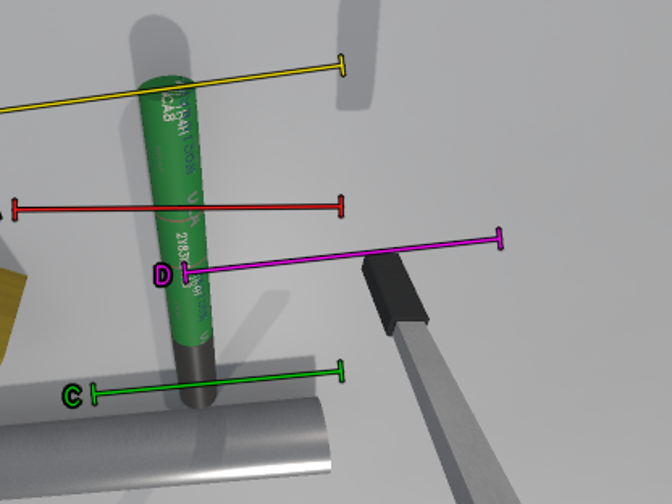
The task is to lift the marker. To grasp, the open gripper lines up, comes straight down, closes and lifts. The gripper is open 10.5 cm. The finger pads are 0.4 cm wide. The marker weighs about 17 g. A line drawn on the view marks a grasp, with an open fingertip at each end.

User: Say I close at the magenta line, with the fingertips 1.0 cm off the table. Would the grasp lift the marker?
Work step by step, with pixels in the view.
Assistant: Open fingertips: [185, 272] and [499, 238]
Way in: a finger hits the marker at [184, 290].
Answer: No
